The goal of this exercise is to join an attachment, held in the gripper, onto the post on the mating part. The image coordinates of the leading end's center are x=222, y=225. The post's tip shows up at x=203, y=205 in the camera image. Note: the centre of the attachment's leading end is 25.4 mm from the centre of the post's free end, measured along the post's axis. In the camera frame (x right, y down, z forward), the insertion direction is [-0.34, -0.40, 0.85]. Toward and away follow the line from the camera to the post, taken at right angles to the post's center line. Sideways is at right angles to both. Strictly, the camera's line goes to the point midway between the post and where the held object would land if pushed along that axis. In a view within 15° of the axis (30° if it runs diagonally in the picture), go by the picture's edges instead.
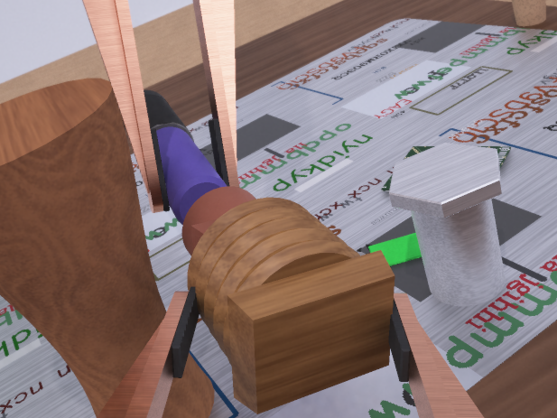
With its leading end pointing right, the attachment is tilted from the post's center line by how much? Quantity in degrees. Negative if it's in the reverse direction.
-4
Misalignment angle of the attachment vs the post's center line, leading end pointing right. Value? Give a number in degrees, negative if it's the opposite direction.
-4
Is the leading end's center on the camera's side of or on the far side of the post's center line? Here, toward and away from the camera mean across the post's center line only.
Camera's side
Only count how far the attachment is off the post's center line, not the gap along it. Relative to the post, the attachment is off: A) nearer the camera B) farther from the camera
A
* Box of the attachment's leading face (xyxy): [181, 186, 261, 263]
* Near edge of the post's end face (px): x=191, y=186
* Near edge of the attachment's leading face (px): x=202, y=194
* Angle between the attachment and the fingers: 28°
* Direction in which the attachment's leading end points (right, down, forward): [-0.42, -0.37, 0.83]
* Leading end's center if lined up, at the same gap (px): x=223, y=236
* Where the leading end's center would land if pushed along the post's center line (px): x=202, y=194
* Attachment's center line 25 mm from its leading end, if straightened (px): x=246, y=262
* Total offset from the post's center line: 4 mm
